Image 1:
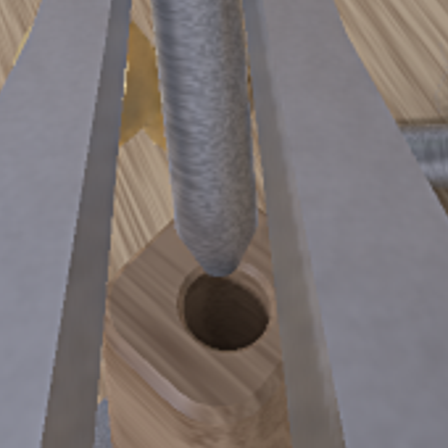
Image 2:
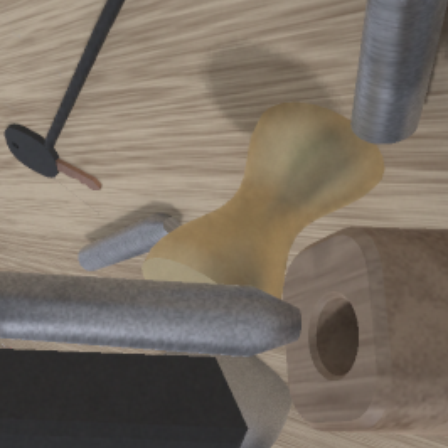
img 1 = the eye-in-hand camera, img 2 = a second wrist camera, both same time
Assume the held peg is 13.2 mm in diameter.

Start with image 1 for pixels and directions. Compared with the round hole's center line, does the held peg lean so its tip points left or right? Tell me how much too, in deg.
right, 5°
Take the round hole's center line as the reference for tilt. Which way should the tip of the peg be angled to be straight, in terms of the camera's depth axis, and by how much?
Away from the camera, 9°
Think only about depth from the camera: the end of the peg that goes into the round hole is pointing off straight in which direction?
Toward the camera
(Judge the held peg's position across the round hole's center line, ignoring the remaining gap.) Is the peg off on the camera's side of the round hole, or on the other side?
the other side
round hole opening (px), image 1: [226, 303]
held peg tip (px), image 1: [220, 261]
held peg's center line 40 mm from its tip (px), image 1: [200, 42]
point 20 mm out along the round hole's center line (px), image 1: [228, 215]
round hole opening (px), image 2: [332, 336]
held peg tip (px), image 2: [295, 324]
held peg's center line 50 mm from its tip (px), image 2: [20, 305]
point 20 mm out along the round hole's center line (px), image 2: [219, 332]
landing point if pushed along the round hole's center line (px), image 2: [320, 325]
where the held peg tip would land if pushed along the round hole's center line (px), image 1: [220, 279]
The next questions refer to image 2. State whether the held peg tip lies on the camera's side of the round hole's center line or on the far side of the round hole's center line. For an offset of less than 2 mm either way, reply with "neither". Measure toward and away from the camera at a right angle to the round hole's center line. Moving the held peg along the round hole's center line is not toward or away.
far side
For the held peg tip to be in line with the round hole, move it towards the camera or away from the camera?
towards
